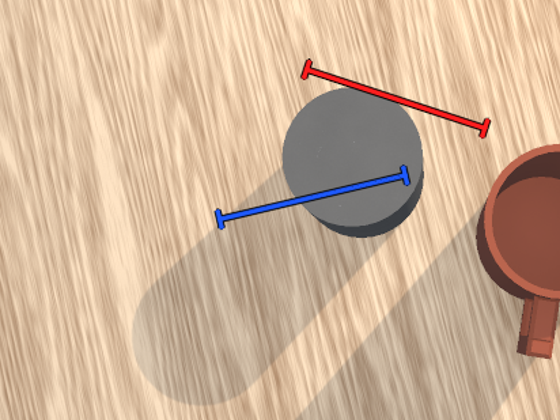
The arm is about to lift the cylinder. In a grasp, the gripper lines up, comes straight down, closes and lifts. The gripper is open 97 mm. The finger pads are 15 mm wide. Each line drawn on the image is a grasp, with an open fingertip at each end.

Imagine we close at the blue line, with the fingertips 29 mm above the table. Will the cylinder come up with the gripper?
No.
